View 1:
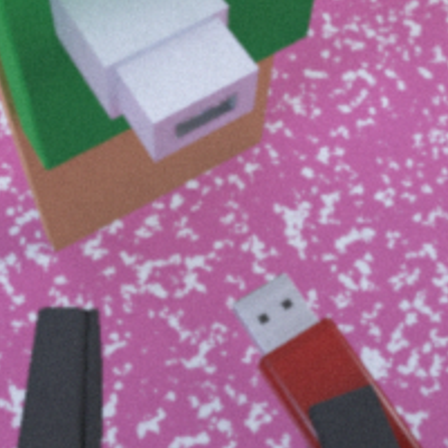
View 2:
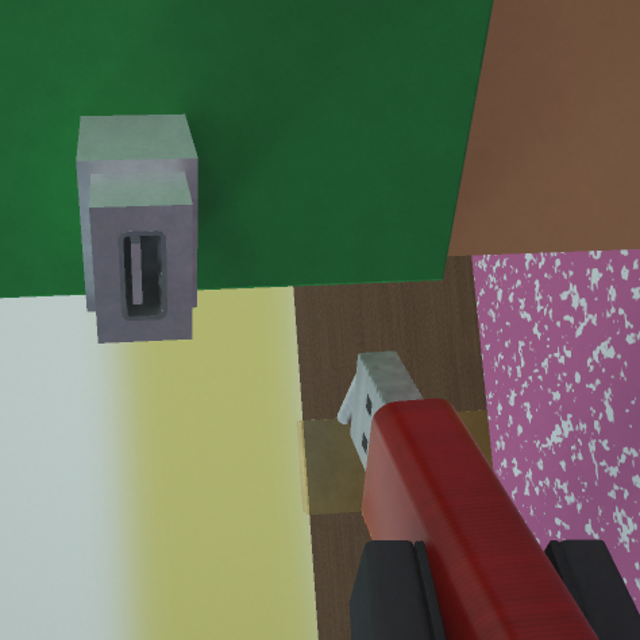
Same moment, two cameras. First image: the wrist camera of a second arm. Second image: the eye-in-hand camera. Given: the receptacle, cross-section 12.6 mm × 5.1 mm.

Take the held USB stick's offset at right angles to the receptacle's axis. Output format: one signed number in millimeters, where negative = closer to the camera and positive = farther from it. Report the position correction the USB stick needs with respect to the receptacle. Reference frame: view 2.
-10.5

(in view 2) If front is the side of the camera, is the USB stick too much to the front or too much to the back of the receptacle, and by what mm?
Too much to the back, 10.5 mm.

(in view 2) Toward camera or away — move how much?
10.5 mm toward the camera.

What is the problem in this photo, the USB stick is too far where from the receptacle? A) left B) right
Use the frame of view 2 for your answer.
B
